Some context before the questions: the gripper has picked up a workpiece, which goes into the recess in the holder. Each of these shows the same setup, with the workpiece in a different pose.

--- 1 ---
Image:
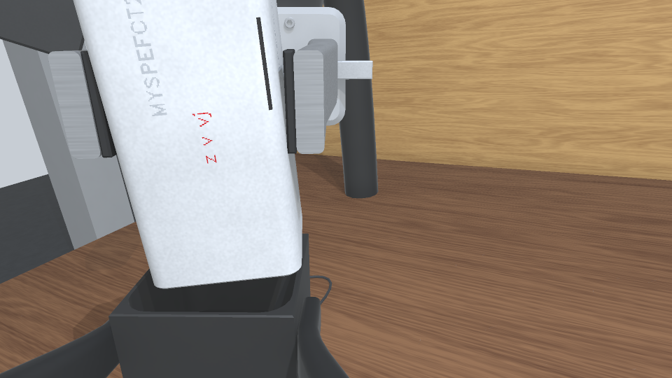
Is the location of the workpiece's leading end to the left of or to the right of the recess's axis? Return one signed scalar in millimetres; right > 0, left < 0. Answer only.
3.9
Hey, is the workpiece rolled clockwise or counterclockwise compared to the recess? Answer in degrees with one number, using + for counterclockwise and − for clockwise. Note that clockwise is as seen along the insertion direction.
5.0
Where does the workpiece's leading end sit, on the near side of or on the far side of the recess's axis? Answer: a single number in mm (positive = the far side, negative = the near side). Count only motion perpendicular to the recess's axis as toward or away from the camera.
-6.2
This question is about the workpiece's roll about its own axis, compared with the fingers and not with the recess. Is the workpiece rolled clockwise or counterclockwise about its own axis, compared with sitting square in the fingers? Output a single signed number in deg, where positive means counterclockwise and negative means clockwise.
0.0
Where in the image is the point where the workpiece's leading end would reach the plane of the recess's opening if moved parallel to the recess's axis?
(240, 275)
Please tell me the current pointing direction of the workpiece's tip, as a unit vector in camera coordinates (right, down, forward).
[0.08, 0.93, 0.36]

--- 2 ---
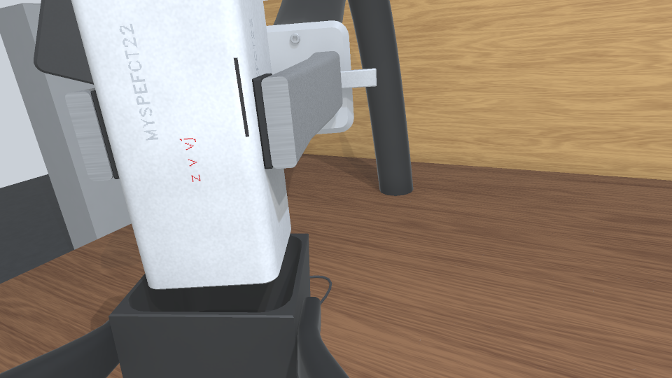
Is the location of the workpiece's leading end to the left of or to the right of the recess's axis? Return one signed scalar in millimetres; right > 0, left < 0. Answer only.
1.0
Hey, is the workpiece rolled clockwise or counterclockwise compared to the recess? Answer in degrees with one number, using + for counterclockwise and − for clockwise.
0.0
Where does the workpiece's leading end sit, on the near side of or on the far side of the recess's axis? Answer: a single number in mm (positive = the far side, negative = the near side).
4.8
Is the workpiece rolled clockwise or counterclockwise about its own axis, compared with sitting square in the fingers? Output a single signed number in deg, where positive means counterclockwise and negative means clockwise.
0.0
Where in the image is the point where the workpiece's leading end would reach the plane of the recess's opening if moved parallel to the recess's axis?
(228, 258)
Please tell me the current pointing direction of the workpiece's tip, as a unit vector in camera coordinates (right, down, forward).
[0.07, 0.94, 0.34]

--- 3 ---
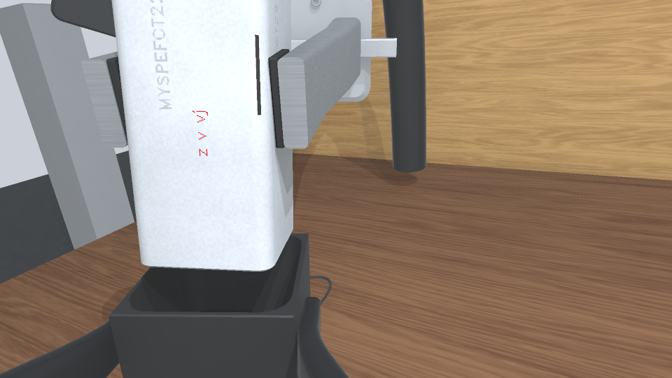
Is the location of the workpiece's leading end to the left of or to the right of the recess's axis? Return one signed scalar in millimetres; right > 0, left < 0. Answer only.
0.7
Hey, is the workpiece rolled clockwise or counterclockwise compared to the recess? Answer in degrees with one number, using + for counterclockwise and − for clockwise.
-3.2
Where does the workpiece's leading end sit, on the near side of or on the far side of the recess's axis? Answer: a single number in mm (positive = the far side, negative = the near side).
3.3
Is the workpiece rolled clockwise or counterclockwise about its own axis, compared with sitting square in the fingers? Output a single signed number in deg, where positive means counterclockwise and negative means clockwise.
0.1
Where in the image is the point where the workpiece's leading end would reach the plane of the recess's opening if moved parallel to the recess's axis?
(227, 261)
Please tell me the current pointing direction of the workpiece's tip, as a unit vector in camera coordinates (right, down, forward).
[-0.01, 0.97, 0.24]

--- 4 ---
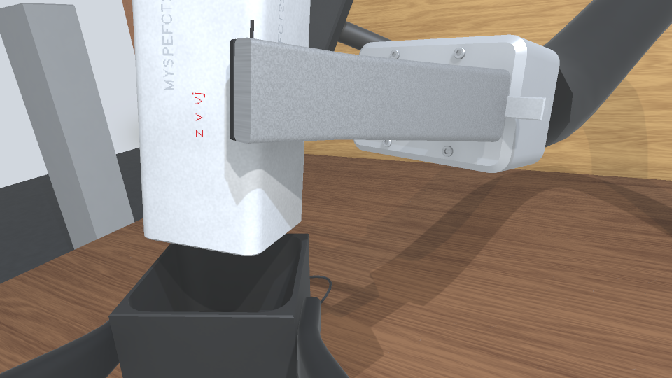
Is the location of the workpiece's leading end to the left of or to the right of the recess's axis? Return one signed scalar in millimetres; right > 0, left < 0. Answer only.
2.2
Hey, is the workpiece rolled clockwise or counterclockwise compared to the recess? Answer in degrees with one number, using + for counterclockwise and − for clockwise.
-15.3
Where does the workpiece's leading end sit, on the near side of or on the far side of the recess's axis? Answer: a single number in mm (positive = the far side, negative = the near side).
7.6
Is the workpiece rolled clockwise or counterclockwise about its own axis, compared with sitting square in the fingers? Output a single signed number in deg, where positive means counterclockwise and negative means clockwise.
27.7
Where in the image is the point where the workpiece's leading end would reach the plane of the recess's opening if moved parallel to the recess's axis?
(232, 253)
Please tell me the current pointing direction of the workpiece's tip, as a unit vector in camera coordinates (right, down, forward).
[-0.06, 0.97, 0.23]

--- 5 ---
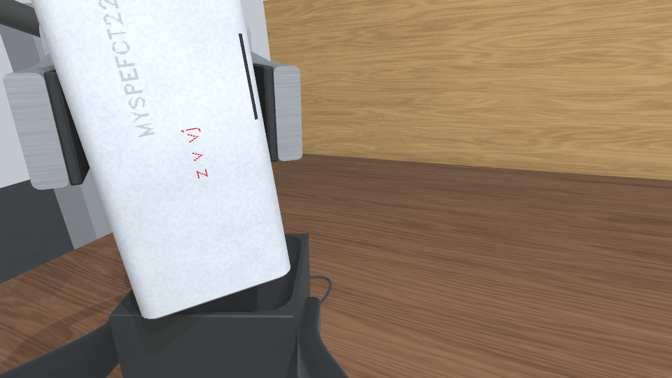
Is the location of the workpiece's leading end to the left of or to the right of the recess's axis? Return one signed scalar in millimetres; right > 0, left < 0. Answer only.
-3.5
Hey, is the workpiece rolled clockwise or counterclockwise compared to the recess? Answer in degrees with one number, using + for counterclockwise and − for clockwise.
24.5
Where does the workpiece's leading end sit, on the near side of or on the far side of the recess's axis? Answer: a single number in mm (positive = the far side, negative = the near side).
-7.0
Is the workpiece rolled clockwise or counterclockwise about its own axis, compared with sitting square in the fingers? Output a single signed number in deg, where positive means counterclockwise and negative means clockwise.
-0.1
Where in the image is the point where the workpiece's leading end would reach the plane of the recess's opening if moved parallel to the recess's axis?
(215, 281)
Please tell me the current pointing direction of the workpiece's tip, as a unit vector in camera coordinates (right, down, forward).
[0.12, 0.93, 0.35]
